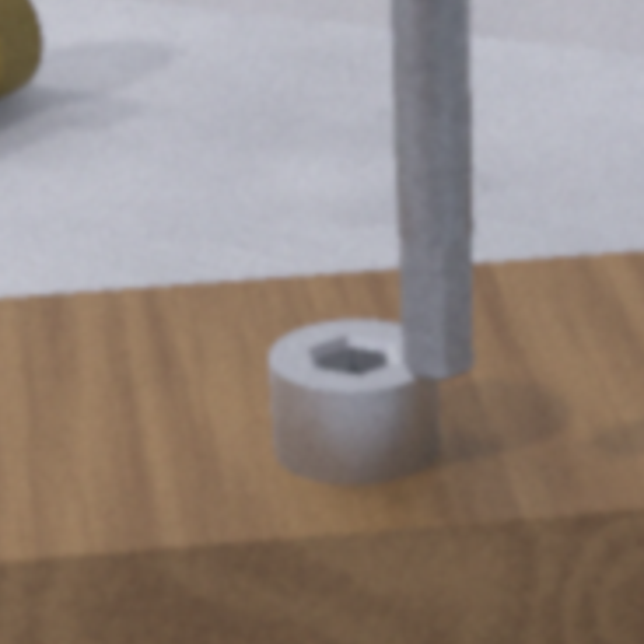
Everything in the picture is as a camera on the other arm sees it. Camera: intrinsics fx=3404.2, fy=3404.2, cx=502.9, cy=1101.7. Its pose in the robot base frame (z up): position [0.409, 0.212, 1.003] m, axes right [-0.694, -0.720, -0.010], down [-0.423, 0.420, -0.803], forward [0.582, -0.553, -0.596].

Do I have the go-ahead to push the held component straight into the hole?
Not yet. Turn the held component 3.7 deg clockwise, as seen from its top. Shift the held component 6.0 mm left and 7.3 mm away from the camera. Then guide it straight in.
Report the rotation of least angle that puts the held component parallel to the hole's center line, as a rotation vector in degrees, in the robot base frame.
[0, 0, 0]
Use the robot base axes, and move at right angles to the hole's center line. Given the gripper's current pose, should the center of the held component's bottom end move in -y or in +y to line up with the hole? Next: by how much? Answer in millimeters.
-y, 0.3 mm
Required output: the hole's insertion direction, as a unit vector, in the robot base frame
[0.00, 0.00, -1.00]
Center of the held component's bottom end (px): (437, 367)
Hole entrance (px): (353, 354)
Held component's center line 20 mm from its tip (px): (432, 90)
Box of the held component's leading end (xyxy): [403, 353, 472, 382]
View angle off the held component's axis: 66.2 deg
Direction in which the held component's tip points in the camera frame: [0.01, 0.81, 0.59]
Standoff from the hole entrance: 2.1 mm
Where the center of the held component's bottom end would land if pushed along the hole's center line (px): (438, 395)
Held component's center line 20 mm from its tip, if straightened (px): (431, 91)
